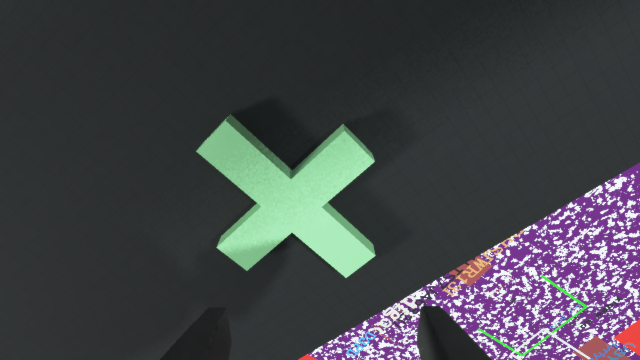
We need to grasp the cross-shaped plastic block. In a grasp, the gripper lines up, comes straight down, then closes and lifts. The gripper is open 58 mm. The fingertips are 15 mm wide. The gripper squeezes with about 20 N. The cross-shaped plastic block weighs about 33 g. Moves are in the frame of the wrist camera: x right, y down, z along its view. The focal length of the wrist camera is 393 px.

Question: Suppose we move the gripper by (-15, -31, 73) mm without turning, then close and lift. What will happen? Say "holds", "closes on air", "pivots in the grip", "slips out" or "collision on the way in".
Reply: holds

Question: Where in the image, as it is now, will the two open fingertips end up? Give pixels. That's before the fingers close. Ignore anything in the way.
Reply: (233, 206) and (351, 205)

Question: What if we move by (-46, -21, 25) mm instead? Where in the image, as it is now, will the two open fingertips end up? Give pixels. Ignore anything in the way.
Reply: (121, 243) and (278, 241)

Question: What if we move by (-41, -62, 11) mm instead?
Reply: (115, 128) and (288, 126)

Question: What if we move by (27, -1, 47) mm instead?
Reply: (318, 281) and (454, 280)

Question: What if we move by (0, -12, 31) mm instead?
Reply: (248, 263) and (398, 262)
